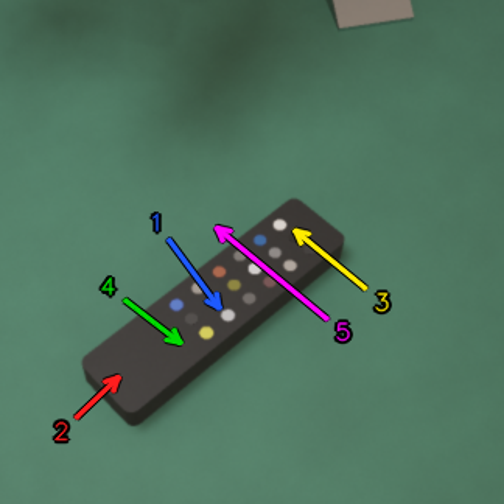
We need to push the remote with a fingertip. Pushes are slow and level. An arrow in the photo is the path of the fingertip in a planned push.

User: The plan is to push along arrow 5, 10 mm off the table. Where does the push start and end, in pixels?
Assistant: From (326, 318) to (217, 228)

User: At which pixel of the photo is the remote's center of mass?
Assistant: (218, 306)

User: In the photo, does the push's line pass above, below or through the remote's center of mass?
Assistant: Above it

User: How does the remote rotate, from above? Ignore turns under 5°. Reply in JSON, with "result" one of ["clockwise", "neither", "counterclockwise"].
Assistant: {"result": "counterclockwise"}
